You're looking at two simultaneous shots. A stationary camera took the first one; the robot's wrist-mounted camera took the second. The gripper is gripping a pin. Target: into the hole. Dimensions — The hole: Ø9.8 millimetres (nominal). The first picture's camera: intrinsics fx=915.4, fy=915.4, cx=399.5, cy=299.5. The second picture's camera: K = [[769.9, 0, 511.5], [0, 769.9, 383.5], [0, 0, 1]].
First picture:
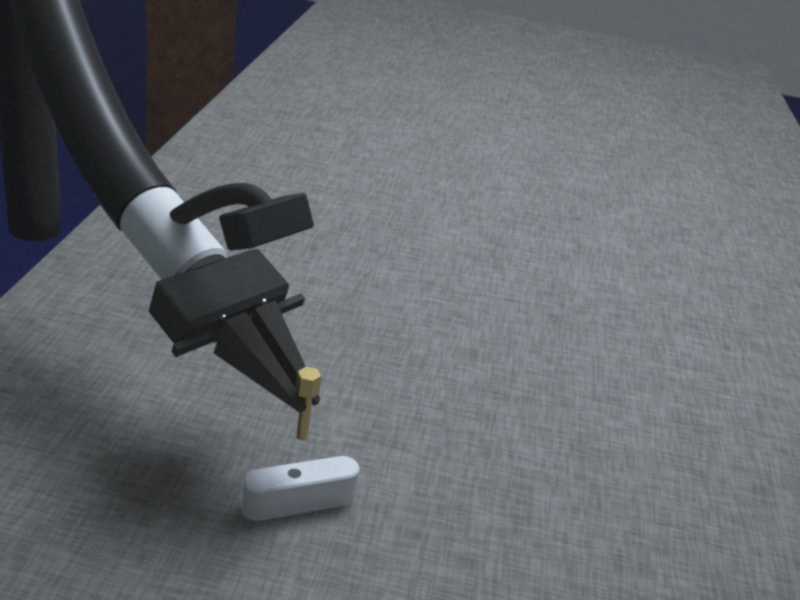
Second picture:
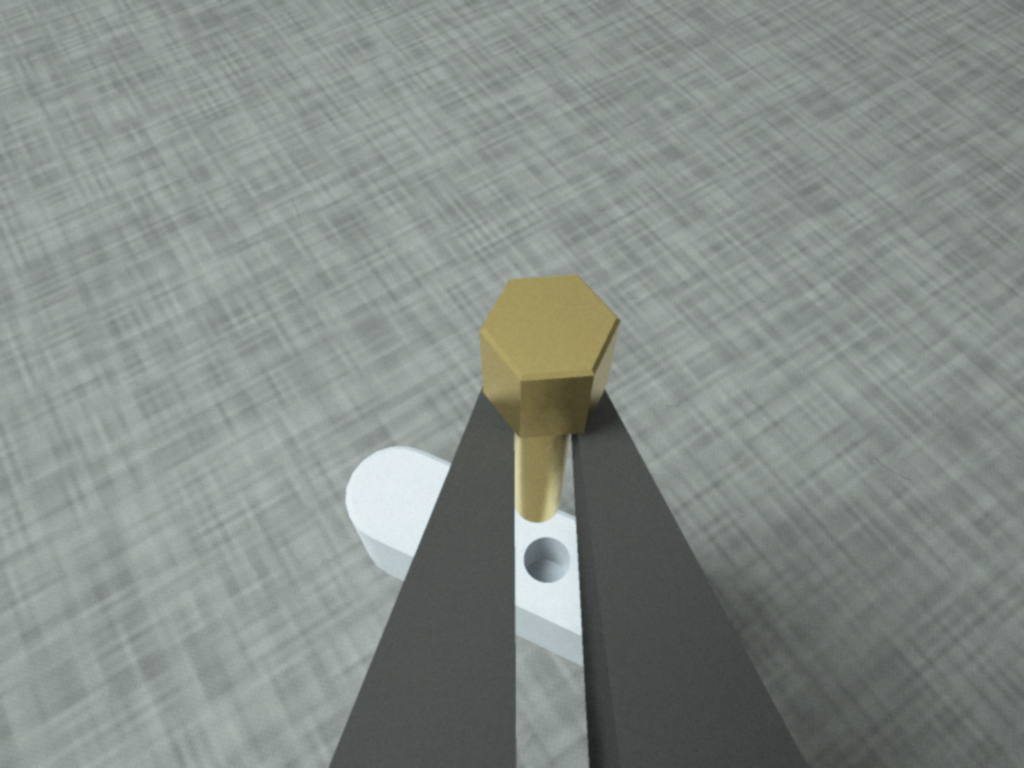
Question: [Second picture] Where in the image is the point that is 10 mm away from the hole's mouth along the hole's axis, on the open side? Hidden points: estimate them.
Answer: [548, 544]
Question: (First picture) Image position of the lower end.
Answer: [302, 437]
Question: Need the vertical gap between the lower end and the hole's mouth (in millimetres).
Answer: 31 mm
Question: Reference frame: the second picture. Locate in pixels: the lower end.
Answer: [536, 502]
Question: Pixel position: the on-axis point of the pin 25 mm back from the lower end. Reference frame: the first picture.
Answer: [305, 408]
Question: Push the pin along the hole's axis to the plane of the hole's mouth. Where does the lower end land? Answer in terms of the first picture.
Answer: [297, 471]
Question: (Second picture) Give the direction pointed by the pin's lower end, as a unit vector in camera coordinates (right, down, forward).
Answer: [0.00, 0.50, 0.86]
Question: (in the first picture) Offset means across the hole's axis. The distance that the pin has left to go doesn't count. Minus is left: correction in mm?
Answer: -2 mm
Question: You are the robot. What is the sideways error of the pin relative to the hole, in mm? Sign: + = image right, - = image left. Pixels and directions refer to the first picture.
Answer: +2 mm
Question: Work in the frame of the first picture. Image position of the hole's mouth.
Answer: [294, 473]
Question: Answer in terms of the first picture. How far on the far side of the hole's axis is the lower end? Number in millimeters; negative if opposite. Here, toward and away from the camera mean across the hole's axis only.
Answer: 2
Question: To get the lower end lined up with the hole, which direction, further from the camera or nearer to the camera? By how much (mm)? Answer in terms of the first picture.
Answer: nearer, 2 mm
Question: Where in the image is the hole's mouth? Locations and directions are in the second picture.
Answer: [546, 559]
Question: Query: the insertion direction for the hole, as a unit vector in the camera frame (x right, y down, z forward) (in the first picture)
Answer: [-0.15, 0.83, 0.53]
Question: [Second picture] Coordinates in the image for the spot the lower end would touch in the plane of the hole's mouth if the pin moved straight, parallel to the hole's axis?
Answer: [532, 558]
